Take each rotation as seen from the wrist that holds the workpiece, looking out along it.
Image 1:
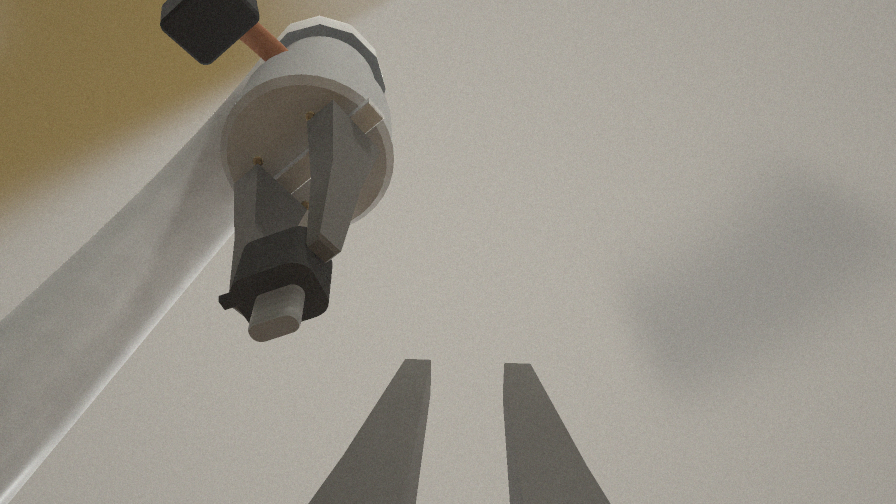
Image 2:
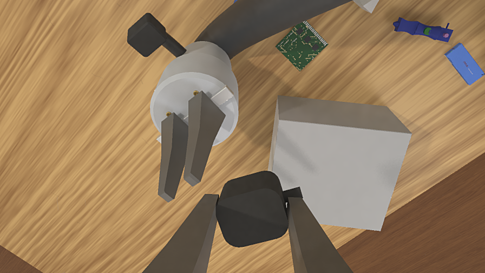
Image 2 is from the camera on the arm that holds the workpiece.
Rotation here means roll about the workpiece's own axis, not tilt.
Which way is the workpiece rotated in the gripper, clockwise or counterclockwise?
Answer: counterclockwise
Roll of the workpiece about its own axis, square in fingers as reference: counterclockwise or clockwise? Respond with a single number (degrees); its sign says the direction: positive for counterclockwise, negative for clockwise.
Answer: 19
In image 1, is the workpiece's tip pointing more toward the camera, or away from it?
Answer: toward
